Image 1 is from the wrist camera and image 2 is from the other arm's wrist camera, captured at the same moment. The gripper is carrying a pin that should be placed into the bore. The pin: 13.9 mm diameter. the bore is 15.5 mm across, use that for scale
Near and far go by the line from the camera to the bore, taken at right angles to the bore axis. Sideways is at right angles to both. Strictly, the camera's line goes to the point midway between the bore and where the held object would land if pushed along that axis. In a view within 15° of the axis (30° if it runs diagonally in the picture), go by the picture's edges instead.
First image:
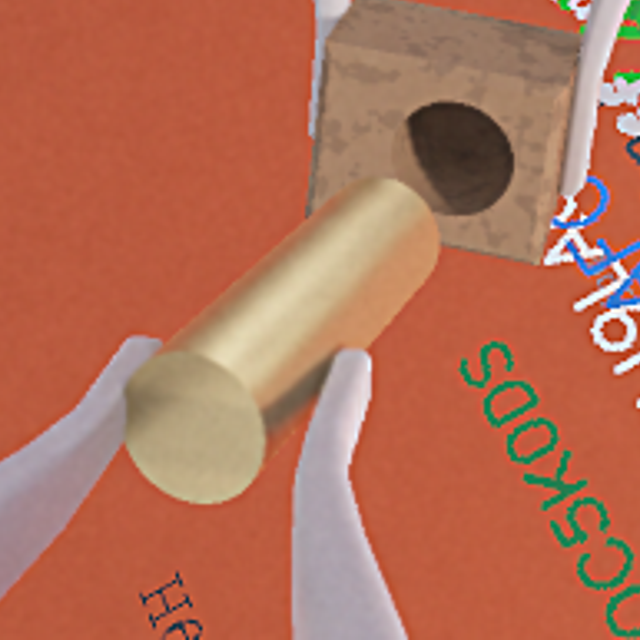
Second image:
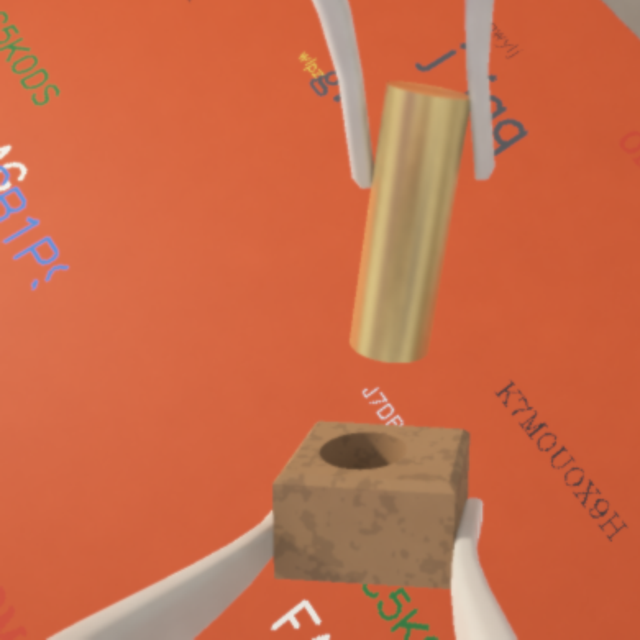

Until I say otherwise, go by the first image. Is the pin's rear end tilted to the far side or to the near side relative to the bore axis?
near side

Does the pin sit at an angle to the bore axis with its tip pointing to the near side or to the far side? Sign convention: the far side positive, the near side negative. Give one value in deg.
3

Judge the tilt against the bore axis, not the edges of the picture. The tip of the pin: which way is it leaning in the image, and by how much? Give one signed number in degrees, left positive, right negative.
-10°

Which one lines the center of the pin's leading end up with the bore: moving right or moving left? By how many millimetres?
4 mm right

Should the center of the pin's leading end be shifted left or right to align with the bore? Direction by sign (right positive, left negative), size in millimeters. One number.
4

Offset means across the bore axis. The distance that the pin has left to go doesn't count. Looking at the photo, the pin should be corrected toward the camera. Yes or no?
Yes

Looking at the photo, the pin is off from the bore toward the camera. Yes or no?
No
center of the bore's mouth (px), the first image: (452, 159)
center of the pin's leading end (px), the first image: (381, 236)
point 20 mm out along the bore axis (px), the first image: (417, 237)
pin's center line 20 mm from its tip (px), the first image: (309, 309)
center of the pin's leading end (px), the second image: (389, 345)
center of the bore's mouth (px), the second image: (363, 450)
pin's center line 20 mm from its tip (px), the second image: (406, 238)
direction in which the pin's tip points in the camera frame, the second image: [-0.19, 0.94, 0.28]
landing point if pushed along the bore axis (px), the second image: (388, 448)
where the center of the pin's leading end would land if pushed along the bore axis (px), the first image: (418, 160)

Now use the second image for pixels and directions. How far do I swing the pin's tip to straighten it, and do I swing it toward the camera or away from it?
7°, toward the camera
